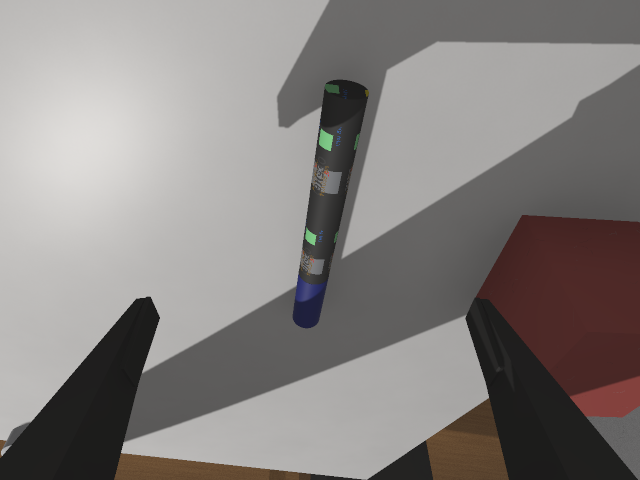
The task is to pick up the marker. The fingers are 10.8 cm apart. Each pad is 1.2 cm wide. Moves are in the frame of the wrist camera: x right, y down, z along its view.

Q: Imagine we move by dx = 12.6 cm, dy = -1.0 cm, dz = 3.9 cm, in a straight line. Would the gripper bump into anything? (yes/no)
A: yes

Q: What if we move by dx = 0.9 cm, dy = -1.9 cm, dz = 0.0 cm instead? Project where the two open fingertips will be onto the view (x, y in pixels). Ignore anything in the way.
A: [181, 251] and [494, 252]

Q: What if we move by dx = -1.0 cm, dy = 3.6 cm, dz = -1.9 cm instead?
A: [96, 438] and [459, 437]

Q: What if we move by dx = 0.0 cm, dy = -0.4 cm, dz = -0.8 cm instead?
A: [146, 298] and [478, 299]
